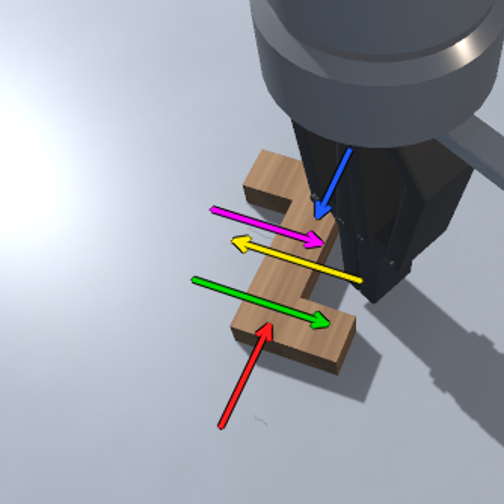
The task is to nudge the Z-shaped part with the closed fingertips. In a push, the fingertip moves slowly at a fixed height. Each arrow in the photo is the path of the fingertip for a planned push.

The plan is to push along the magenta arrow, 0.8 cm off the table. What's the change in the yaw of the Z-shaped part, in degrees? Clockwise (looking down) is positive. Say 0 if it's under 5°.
25

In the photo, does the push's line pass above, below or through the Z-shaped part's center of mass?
Above it

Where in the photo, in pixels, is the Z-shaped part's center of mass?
(297, 255)

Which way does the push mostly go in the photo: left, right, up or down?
right
